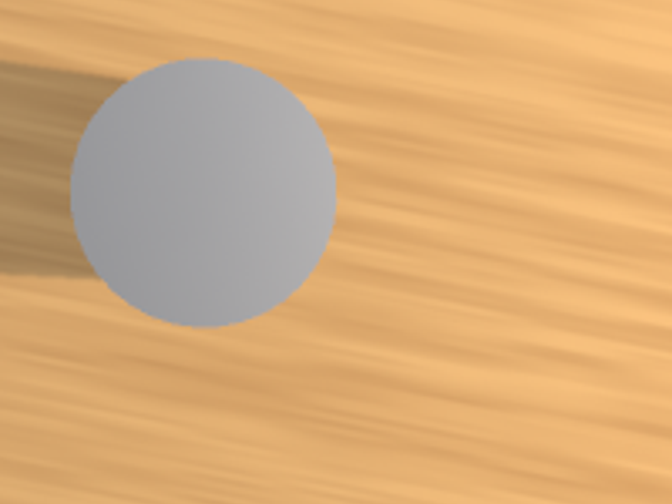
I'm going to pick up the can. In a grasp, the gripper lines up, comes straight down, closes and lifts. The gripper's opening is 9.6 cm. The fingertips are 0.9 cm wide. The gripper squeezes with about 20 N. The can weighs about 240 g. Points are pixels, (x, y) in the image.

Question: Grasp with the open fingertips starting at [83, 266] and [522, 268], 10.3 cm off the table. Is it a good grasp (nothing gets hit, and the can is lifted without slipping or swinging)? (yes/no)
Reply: no
